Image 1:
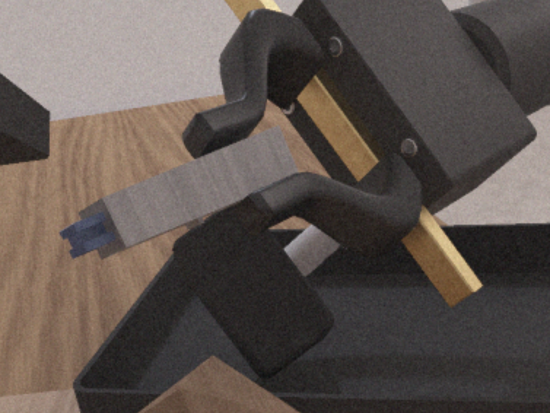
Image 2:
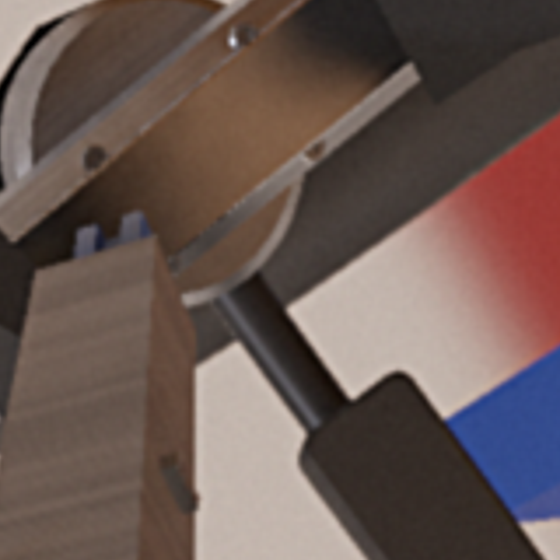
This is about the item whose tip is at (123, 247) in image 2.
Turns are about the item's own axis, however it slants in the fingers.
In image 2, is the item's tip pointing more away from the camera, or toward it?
Away

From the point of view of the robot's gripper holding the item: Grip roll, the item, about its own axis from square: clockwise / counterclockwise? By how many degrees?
17 degrees counterclockwise

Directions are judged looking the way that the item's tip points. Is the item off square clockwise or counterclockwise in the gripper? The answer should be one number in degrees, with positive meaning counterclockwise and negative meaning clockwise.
17
